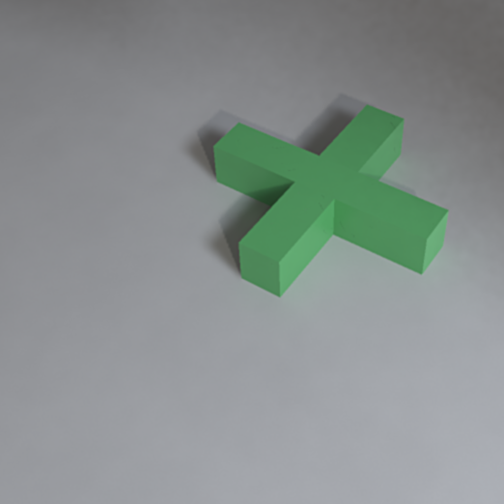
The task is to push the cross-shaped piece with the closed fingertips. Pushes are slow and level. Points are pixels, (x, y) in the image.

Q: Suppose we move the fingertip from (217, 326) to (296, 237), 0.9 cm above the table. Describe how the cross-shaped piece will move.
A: It slides along with almost no turn.
